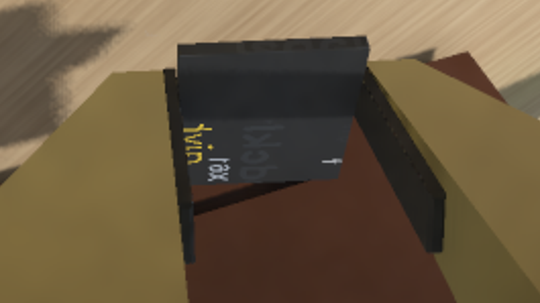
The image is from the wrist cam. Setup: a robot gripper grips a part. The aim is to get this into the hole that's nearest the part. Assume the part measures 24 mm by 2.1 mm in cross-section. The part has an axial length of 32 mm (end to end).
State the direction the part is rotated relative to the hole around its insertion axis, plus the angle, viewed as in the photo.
clockwise, 15°

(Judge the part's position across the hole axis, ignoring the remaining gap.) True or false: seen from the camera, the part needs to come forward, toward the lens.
False

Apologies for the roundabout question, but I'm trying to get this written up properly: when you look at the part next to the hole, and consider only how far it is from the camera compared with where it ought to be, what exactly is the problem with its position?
It's too close to the camera

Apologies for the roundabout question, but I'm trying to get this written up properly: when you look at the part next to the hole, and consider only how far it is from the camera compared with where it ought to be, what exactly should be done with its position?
Move it farther from the camera
